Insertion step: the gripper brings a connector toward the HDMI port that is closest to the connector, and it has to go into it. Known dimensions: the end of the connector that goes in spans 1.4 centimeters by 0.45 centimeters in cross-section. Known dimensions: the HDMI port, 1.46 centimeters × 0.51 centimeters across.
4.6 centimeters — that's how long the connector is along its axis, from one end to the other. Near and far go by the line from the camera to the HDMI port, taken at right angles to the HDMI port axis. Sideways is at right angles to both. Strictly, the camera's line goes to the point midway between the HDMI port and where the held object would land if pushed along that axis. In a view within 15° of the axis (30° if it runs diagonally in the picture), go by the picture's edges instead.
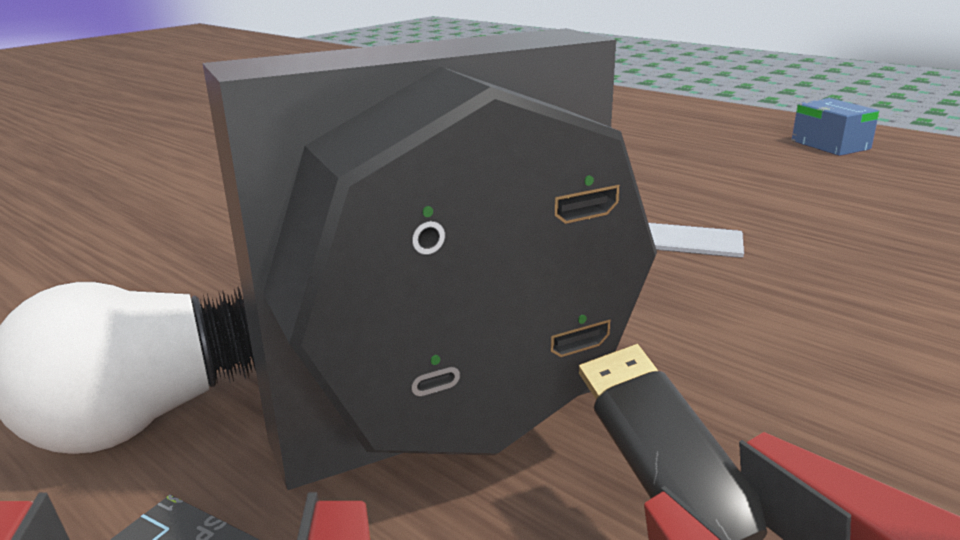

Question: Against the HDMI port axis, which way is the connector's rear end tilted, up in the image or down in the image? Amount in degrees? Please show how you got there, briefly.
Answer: Leading end at [607, 360]
30 mm back along its center line: [686, 471]
If it were straight, that would be at [703, 439]
The difference has a component of 36.5 px down in the image
At about 5.39 px/mm, that's 36.5 / 5.39 = 6.8 mm
Its rear end leans asin(6.8 / 30) = 13° that way, so its leading end points up in the image
=> 13° down
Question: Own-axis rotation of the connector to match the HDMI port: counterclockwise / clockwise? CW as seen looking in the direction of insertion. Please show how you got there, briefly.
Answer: Across its leading end, its midline runs from [578, 371] to [636, 350]
Matched to the HDMI port, that would run from [579, 367] to [635, 353]
So it's rolled about 10° counterclockwise
=> clockwise
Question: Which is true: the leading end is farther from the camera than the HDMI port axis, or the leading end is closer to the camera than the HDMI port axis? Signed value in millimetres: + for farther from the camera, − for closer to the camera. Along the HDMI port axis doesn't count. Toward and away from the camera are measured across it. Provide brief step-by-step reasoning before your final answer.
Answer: Leading end at [607, 360], HDMI port at [580, 339]
Gap along the axis ≈ 10.0 mm
Pushed straight in, it lands at [581, 339]
Its miss has a component of 0.8 px farther from the camera
Scale that way ≈ 3.16 px/mm
Offset = 0.8 / 3.16 = 0.3 mm
=> +0.3
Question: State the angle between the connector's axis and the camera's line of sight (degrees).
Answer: 57
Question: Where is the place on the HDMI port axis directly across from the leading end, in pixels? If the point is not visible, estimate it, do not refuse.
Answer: [606, 360]
